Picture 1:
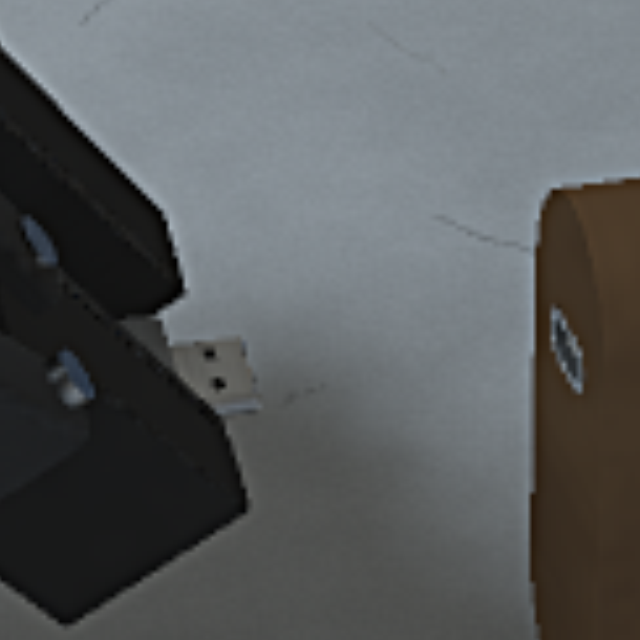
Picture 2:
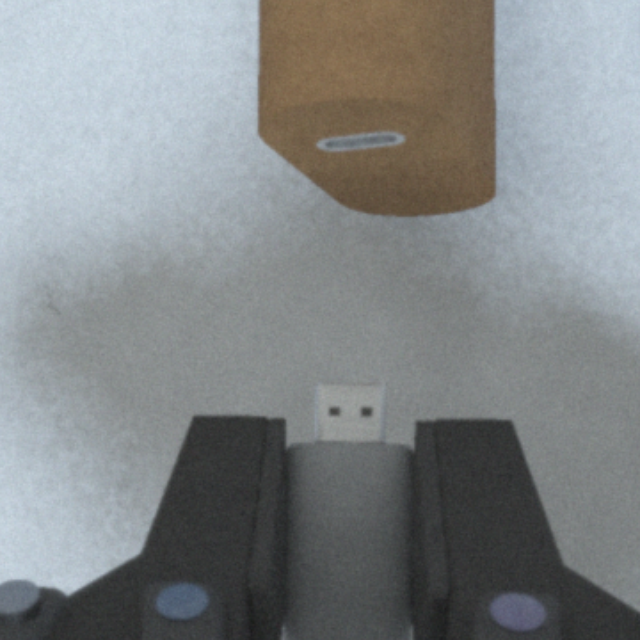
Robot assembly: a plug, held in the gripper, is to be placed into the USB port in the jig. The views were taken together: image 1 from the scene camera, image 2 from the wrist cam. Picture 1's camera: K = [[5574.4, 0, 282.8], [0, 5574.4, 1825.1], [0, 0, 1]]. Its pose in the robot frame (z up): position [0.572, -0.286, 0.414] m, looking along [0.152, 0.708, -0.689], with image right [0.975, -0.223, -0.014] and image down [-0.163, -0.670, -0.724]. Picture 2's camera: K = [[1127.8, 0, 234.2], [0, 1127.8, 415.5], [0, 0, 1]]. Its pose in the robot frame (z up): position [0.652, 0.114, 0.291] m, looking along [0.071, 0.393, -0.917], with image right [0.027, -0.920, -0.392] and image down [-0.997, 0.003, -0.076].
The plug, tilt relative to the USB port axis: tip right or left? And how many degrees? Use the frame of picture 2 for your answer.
Right, 1°

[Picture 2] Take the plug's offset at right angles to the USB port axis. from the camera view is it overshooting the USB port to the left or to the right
to the left

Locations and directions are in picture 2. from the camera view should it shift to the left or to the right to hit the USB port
to the right

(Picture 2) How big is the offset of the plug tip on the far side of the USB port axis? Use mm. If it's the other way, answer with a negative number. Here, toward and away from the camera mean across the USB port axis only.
-1.4

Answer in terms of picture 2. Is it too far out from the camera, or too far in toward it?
Too far in toward the camera, 1.4 mm.

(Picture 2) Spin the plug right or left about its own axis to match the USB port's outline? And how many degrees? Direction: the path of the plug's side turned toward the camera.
Left, 17°

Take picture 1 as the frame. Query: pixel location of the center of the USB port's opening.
(567, 350)

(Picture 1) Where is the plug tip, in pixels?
(249, 374)

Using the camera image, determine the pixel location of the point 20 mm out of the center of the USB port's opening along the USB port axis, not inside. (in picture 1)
(352, 379)

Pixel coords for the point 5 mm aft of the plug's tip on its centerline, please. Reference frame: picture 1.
(194, 381)

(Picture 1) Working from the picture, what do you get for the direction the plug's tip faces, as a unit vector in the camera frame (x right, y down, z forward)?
[0.97, -0.17, 0.16]

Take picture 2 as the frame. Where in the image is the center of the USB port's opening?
(360, 141)

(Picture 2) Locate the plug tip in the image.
(350, 384)

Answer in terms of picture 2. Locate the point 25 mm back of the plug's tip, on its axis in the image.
(347, 600)

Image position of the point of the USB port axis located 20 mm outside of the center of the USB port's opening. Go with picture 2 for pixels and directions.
(359, 307)

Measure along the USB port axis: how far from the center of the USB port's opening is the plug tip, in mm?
29.3 mm

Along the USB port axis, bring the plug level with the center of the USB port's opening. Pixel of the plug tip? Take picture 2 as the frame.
(352, 138)

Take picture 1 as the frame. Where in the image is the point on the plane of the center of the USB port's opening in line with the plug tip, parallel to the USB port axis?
(566, 331)

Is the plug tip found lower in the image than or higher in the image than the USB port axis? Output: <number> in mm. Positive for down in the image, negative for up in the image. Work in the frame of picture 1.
-1.7

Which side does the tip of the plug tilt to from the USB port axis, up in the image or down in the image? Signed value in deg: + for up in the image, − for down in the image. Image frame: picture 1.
0

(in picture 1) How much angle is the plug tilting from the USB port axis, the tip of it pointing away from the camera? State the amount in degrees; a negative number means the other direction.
0
